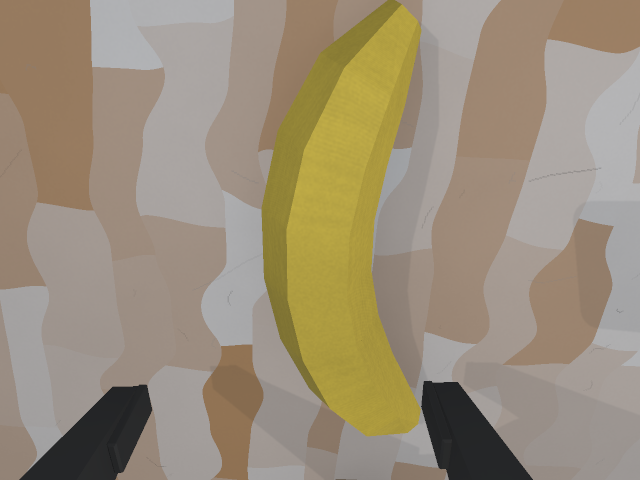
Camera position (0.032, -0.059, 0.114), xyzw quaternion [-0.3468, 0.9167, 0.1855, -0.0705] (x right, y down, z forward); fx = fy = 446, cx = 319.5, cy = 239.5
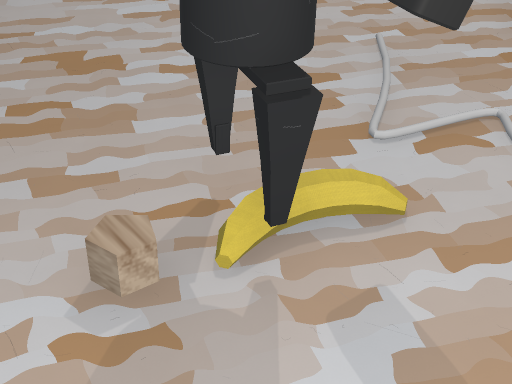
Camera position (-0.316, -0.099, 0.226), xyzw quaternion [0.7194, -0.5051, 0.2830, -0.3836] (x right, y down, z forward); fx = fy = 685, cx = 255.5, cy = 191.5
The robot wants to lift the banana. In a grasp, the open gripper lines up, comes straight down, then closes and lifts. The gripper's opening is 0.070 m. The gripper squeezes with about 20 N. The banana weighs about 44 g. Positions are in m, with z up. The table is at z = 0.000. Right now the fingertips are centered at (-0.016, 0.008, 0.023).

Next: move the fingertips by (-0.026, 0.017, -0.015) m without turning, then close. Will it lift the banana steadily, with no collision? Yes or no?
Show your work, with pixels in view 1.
Open fingertips: (207, 437) and (430, 435)
Their height above the table: 0.008 m
Way in: clear.
The fingers overlap it by 0.003 m from their tips.
They meet a corner or a slope.
That's too steep for friction to hold.
Answer: No

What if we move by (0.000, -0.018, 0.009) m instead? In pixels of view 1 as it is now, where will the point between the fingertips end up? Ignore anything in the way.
(333, 375)

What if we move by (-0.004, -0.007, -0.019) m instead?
(317, 342)
